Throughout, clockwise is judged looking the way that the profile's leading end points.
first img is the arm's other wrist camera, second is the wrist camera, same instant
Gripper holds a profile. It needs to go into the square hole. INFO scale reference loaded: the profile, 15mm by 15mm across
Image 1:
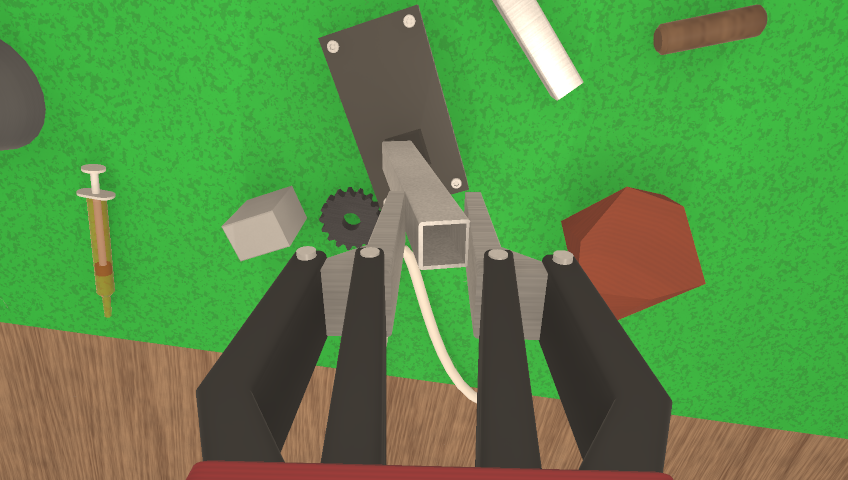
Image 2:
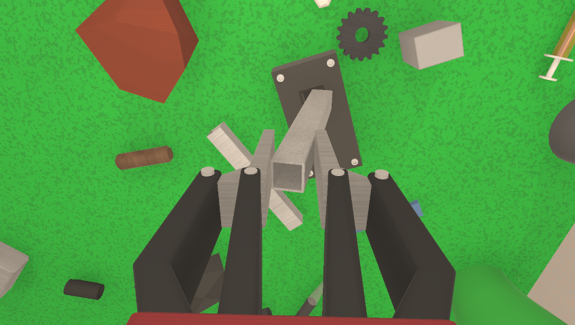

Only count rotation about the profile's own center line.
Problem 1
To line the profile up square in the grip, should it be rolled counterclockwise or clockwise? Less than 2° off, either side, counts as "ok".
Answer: ok
